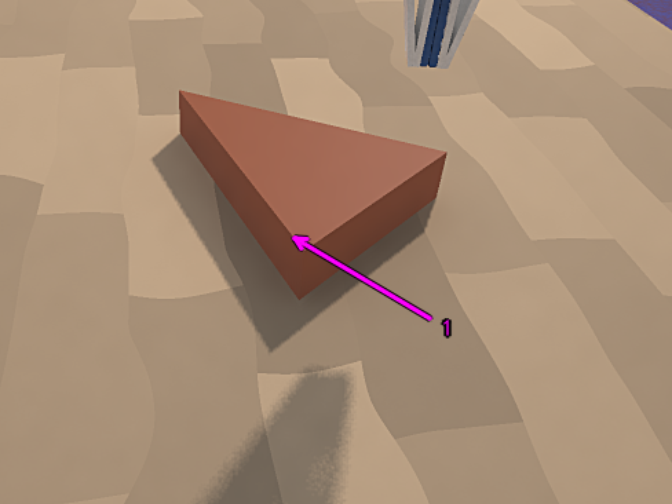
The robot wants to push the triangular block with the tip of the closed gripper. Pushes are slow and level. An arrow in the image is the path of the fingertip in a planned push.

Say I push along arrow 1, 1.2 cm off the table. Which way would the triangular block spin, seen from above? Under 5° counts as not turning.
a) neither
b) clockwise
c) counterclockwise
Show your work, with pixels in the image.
The push goes from [429, 318] to [294, 238].
In the image, it goes mostly left.
The center of mass is at [302, 179]. Projected to the push's height, it's at [303, 171].
The push's line passes below the center of mass.
Pushing left, below the center of mass, turns it clockwise.
Answer: b
